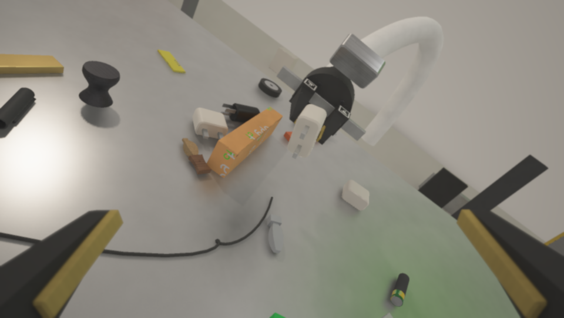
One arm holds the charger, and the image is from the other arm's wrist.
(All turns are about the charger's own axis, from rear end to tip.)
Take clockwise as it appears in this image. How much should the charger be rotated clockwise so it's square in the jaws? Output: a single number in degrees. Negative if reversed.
+17
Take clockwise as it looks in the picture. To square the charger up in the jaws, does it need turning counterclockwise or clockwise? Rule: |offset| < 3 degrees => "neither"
Clockwise
